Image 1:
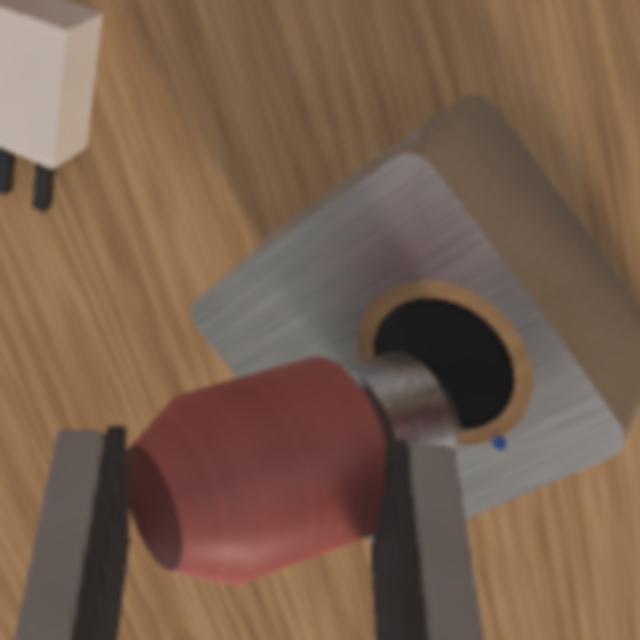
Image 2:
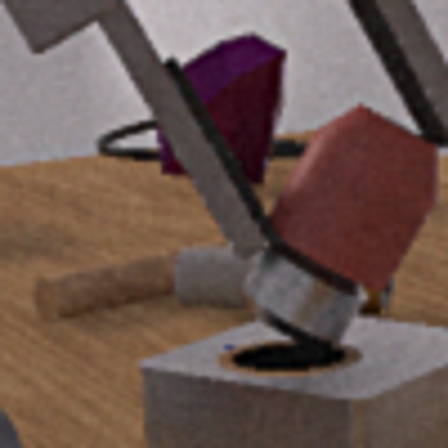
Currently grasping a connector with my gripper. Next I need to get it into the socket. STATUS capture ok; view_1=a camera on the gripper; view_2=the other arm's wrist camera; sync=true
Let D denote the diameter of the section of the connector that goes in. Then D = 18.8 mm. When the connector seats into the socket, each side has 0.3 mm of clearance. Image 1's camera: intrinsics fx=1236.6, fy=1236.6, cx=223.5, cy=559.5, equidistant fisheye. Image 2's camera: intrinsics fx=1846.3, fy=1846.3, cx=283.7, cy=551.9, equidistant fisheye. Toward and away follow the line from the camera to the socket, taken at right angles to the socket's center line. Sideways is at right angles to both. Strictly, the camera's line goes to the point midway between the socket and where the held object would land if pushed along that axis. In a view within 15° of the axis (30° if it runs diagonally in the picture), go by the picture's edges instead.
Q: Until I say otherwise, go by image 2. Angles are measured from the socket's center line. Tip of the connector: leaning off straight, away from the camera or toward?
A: Toward

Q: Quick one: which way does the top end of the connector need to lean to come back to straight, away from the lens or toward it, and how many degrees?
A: Toward the lens, 2°

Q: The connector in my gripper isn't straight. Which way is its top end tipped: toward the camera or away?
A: Away from the camera.

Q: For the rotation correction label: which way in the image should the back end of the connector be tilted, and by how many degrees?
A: Left, 31°

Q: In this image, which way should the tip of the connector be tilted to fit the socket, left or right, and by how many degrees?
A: Right, 31 degrees

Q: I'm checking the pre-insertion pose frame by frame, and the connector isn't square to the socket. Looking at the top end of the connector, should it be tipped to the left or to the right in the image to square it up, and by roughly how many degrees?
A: To the left, about 31°

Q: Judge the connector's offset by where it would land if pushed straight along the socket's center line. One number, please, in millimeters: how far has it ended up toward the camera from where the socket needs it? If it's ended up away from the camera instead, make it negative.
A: -6.0 mm

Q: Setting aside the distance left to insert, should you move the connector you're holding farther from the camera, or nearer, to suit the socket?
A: Nearer

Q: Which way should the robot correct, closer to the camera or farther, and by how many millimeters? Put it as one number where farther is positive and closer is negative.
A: -6.0 mm

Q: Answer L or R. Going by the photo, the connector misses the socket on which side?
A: L

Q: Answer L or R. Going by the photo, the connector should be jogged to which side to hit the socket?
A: R

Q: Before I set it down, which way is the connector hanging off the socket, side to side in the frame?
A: Left
